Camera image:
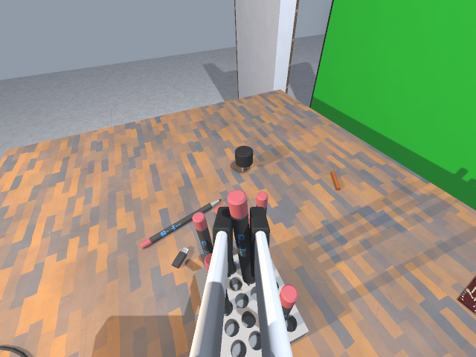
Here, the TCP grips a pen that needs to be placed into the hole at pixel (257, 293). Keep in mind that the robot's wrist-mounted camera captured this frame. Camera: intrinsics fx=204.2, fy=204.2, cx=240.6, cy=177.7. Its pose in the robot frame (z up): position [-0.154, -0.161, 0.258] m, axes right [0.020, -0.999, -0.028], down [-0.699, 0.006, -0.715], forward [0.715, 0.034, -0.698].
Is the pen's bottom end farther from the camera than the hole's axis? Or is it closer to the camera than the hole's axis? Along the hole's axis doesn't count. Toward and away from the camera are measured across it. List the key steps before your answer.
Leading end at x=248, y=285, hole at x=257, y=293
Gap along the axis ≈ 27.4 mm
Pushed straight in, it lands at x=248, y=294
Its miss has a component of 2.4 px closer to the camera
Scale that way ≈ 1.08 px/mm
Offset = 2.4 / 1.08 = 2.2 mm
Answer: closer
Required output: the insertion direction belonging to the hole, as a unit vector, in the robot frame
[0.00, 0.00, -1.00]
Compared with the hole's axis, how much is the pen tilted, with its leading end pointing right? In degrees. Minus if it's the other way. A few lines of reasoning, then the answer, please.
Leading end at x=248, y=285
50 mm back along its center line: x=246, y=264
If it were straight, that would be at x=248, y=262
The difference has a component of 2.6 px left
At about 1.34 px/mm, that's 2.6 / 1.34 = 1.9 mm
Its tail end leans asin(1.9 / 50) = 2° that way, so its leading end points right
Answer: 2
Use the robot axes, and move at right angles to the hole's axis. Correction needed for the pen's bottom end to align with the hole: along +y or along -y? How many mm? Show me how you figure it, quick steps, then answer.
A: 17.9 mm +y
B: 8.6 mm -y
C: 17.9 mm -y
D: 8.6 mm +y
Move right ≈ 8.4 mm, along [-0.07, -1.00, 0.00]
Move farther from the camera ≈ 2.2 mm, along [1.00, -0.07, 0.00]
y: 8.4 × -1.0 + 2.2 × -0.07 = -8.6 mm
Answer: B
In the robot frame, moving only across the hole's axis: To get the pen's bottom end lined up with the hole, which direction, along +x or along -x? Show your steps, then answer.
Move right ≈ 8.4 mm, along [-0.07, -1.00, 0.00]
Move farther from the camera ≈ 2.2 mm, along [1.00, -0.07, 0.00]
x: 8.4 × -0.07 + 2.2 × 1.0 = 1.6 mm
Answer: +x
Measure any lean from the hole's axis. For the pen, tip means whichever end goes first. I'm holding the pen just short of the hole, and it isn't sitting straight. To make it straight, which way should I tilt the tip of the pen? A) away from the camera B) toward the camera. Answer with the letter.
B
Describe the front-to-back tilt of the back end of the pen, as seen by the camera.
Leaning toward the camera
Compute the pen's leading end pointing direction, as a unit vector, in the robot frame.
[0.03, -0.04, -1.00]
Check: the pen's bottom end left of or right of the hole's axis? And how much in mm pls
left, 8.4 mm
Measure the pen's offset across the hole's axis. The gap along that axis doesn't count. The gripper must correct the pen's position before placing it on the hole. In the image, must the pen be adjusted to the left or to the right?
To the right
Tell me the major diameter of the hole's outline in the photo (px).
15 px
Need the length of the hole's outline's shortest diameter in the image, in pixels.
13 px
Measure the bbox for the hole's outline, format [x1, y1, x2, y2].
[250, 286, 264, 300]
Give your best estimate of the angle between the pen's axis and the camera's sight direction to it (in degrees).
16 degrees
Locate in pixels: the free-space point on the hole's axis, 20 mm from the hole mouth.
x=257, y=286
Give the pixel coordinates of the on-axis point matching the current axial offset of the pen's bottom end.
x=258, y=283
